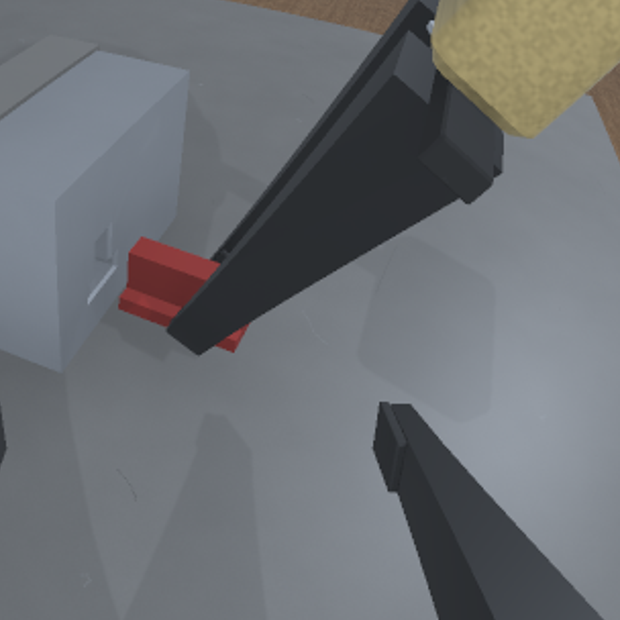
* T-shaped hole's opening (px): (103, 259)
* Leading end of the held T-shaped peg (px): (133, 268)
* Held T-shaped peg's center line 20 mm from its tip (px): (194, 290)
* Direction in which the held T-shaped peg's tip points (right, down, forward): [-0.91, -0.33, 0.24]
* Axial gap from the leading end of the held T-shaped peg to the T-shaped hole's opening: 10.8 mm
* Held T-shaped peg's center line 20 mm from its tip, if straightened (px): (195, 287)
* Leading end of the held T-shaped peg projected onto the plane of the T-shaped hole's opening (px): (101, 257)

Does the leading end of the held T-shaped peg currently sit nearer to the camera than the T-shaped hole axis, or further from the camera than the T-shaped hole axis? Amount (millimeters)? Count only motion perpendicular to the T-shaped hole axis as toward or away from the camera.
Nearer, 1.7 mm

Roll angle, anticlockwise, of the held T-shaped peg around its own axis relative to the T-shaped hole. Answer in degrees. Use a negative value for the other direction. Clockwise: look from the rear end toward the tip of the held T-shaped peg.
2

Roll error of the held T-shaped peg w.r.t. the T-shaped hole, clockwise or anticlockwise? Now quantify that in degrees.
Anticlockwise, 2°
